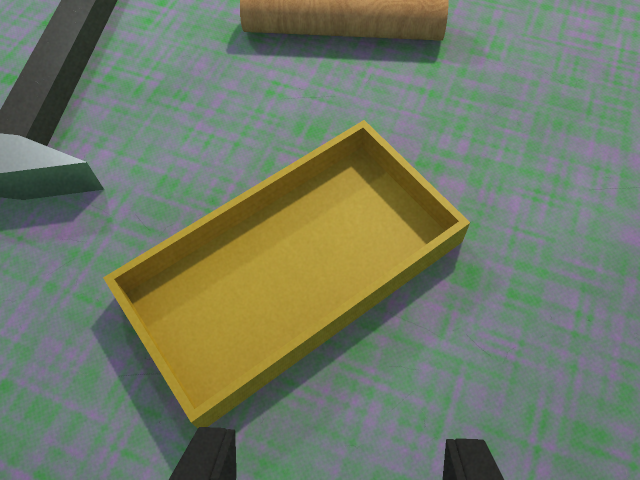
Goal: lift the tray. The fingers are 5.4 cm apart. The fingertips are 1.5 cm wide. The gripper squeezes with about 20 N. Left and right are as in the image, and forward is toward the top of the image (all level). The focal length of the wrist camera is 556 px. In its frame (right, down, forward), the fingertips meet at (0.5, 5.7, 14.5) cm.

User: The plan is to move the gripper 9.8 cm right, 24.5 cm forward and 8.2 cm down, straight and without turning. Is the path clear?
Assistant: Yes
